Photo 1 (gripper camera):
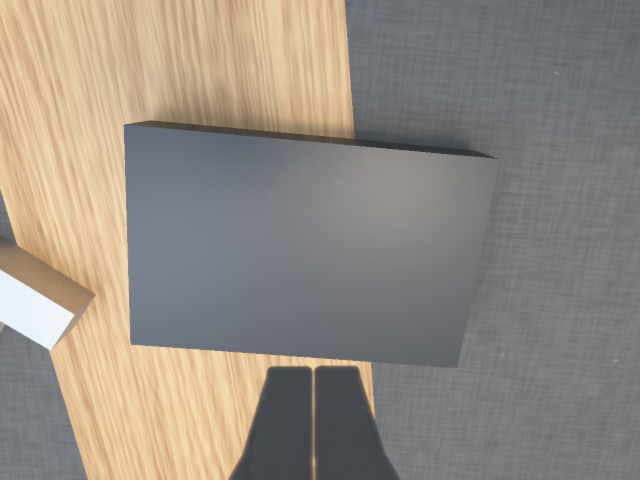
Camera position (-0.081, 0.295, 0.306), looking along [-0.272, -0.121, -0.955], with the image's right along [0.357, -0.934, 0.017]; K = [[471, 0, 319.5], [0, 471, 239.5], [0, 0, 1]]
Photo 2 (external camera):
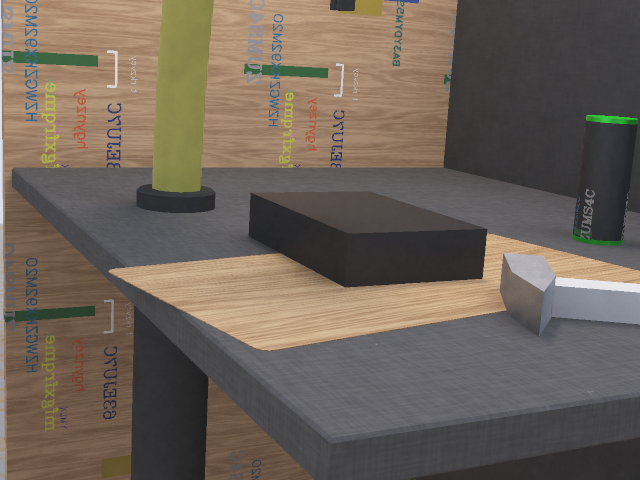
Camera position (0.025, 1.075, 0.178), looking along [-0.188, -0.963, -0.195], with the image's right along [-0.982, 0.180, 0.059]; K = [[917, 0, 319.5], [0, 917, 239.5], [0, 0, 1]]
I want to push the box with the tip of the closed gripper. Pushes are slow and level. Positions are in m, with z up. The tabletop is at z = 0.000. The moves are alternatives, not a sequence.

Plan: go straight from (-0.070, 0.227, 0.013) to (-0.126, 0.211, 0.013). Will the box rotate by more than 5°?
Yes.

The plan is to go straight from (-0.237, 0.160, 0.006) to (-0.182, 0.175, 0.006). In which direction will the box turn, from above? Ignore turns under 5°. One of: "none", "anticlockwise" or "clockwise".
anticlockwise

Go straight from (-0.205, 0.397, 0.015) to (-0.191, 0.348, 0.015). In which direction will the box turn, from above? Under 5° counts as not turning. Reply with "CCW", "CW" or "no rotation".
no rotation

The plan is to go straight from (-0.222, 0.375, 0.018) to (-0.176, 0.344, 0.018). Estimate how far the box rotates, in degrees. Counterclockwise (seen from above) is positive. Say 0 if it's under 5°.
-11

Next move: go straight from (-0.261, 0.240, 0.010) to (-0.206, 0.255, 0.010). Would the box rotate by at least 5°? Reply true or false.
false

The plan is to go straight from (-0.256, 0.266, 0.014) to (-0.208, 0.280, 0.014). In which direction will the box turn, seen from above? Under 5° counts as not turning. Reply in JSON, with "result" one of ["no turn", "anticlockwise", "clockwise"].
{"result": "clockwise"}

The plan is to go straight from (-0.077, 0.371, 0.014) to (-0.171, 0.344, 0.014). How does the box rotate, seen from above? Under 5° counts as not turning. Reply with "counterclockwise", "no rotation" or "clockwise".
counterclockwise

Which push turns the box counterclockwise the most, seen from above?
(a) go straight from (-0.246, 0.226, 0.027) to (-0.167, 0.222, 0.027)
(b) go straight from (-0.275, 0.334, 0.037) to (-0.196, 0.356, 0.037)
(a)

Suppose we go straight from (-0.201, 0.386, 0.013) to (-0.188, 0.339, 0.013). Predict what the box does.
It slides along with almost no turn.
